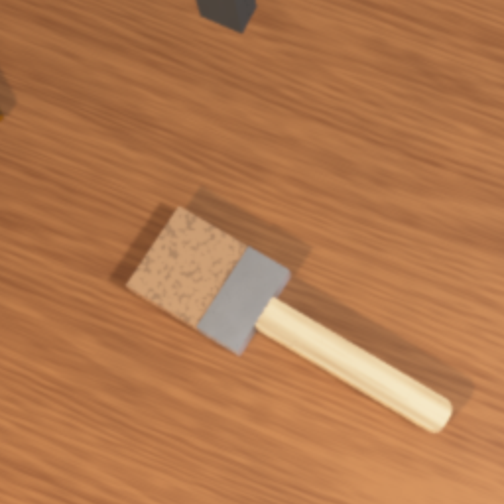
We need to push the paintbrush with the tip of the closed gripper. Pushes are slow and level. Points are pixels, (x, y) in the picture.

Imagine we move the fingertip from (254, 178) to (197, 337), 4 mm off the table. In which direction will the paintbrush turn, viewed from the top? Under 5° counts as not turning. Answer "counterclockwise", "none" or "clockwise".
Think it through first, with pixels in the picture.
In the picture, it goes mostly down.
The center of mass is at (264, 313).
The push's line passes left of the center of mass.
Pushing down, left of the center of mass, turns it counterclockwise.
Answer: counterclockwise
